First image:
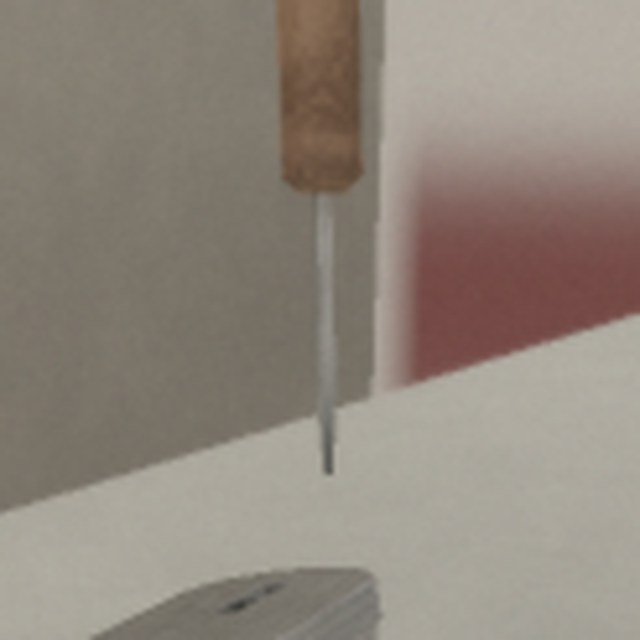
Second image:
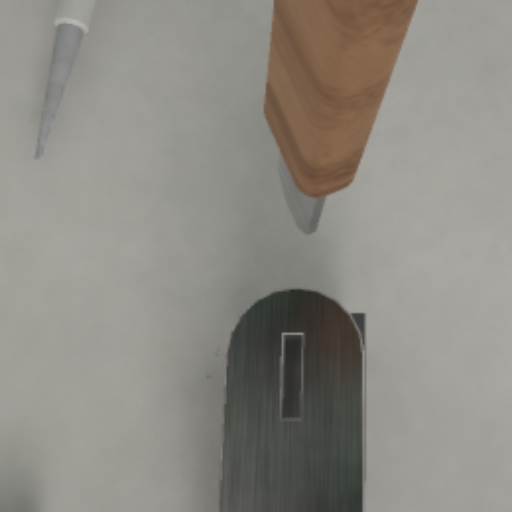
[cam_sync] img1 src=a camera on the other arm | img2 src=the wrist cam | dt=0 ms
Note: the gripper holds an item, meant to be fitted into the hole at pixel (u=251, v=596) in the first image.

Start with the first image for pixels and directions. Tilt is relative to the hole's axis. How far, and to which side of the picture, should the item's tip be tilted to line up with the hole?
7° to the right
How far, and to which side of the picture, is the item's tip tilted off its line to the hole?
7° to the left
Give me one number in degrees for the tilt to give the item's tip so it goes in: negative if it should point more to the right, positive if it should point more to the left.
-7°
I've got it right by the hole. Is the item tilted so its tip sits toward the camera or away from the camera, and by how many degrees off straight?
Tip away from the camera, 2°
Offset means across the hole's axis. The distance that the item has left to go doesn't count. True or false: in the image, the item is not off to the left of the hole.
True
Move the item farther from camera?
No
